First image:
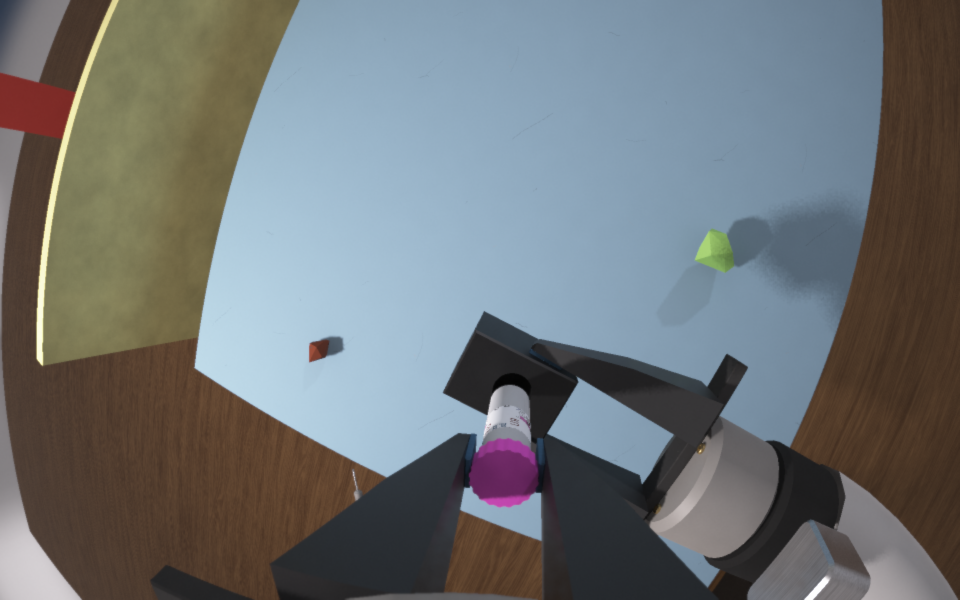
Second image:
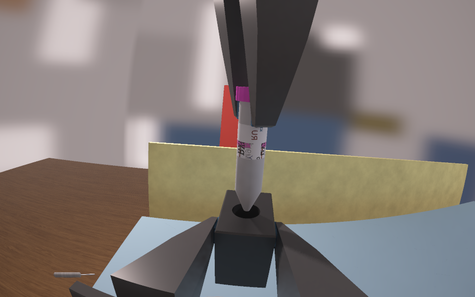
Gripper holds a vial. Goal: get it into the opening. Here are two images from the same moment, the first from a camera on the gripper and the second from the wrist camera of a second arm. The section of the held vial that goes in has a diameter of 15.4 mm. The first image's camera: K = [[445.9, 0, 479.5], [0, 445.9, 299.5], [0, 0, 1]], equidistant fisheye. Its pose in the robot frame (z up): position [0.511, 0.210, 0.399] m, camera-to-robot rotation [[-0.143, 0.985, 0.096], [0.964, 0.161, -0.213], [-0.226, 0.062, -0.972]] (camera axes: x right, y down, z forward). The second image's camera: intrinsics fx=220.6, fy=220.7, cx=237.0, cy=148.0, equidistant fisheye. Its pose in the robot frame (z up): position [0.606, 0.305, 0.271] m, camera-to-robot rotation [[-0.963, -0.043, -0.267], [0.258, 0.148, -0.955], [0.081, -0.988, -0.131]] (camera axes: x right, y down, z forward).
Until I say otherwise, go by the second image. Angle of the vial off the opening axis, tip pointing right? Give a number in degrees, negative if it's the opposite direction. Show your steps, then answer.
Tip at (246, 209)
50 mm back along its center line: (252, 127)
If it were straight, that would be at (252, 127)
The difference has a component of 0.1 px left
At about 1.91 px/mm, that's 0.1 / 1.91 = 0.1 mm
Its back end leans asin(0.1 / 50) = 0° that way
So: 0
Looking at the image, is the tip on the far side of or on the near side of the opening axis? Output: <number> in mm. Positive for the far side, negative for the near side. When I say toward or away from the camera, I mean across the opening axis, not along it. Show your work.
The second image: tip at (246, 209), opening at (246, 210)
The first image: tip at (510, 391), opening at (512, 391)
Let g be the gap along the axis, d the offset away from the second image's camera, and s the offset to the right in the second image
s ≈ 0.2 mm
In the second image it looks 0.6 mm out along the axis: 0.84 g + 0.54 d = 0.6
In the first image it looks -0.6 mm across the axis (right is positive): -0.91 d + 0.41 s = -0.6
Solving: g = 0.2 mm, d = 0.7 mm
So: 0.7
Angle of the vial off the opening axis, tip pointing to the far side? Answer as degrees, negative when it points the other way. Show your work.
If it were straight, the vial would be seen about 58° from end-on
It's seen about 58° from end-on
Its back end leans 58 - 58 = 0°
So: 0
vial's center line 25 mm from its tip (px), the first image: (509, 414)
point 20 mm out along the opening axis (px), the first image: (510, 410)
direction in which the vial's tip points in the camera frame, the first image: [0.09, -0.15, 0.98]
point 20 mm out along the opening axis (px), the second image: (248, 180)
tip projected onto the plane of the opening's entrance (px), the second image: (246, 209)
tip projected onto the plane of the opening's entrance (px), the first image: (510, 390)
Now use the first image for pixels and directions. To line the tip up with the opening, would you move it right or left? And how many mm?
right, 0.6 mm
